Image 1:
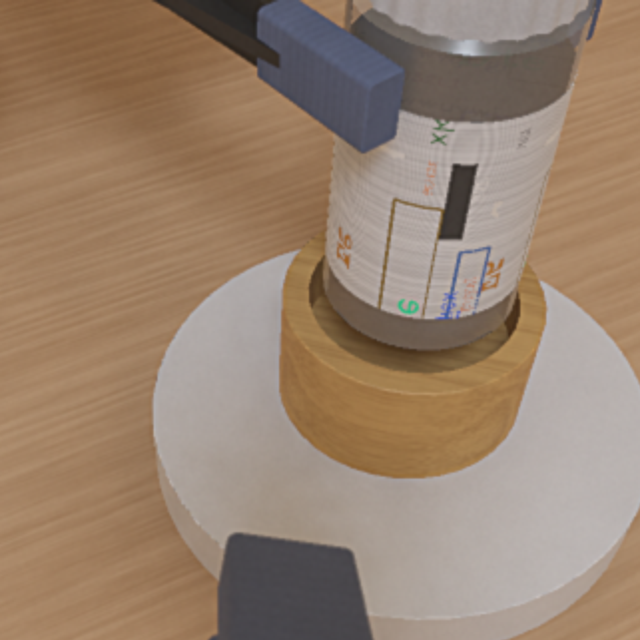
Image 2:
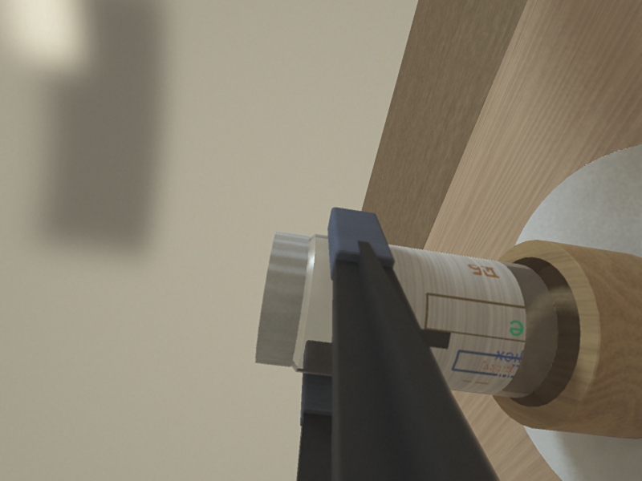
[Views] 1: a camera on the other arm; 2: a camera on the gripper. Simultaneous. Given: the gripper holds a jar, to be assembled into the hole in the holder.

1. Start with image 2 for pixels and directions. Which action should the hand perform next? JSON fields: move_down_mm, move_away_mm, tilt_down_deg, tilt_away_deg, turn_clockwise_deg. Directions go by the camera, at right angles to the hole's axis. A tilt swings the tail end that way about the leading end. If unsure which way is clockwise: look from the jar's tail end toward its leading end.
{"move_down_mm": -0.5, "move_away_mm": -0.5, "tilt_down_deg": 0, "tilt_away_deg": 0, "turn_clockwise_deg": 0}
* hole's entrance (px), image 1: (413, 295)
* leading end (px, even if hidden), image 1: (417, 286)
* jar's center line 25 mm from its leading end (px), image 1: (431, 210)
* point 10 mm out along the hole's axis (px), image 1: (418, 266)
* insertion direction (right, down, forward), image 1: [0.00, 0.60, 0.80]
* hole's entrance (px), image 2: (522, 328)
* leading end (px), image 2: (514, 328)
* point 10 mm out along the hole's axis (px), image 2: (498, 325)
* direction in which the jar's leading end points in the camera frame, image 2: [0.99, 0.15, 0.08]
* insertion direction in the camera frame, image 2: [0.99, 0.15, 0.08]
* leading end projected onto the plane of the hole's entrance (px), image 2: (521, 329)
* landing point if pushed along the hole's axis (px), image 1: (416, 294)
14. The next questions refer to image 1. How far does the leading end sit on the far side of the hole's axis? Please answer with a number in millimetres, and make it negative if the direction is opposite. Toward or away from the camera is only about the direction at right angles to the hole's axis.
+0.5
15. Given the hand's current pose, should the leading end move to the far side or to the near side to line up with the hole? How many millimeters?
0.5 mm to the near side
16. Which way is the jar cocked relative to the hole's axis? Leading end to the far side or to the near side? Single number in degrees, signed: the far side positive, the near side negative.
0
